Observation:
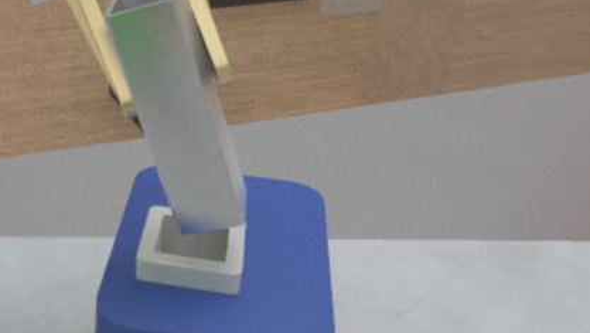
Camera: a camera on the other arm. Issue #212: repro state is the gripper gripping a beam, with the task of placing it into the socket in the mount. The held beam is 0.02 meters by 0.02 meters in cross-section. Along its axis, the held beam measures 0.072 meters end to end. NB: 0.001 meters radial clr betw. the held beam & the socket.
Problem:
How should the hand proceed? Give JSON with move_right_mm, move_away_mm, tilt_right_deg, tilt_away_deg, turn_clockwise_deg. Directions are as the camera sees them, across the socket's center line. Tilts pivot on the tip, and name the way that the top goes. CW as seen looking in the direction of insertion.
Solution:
{"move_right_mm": -5.3, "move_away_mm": 1.7, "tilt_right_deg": 21, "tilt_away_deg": 2, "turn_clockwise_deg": 0}

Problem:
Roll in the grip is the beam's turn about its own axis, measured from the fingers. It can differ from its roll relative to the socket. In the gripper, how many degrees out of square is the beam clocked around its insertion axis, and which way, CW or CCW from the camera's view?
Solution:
21° CW

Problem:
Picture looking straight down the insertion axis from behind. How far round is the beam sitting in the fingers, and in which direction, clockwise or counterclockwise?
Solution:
21° clockwise

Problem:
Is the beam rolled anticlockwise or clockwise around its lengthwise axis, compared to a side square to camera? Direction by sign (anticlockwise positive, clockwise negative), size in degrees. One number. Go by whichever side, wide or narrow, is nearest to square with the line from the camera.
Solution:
-14

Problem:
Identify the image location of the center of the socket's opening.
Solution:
[193, 237]

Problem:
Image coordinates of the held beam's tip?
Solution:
[213, 212]

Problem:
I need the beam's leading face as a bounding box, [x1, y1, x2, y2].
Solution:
[178, 188, 246, 236]

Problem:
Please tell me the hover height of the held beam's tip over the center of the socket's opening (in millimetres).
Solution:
11.4

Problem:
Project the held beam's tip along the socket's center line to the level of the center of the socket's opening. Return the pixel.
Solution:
[209, 242]

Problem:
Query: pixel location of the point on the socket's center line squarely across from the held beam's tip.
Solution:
[196, 207]

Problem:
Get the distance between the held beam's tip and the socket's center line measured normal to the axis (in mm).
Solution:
5.6
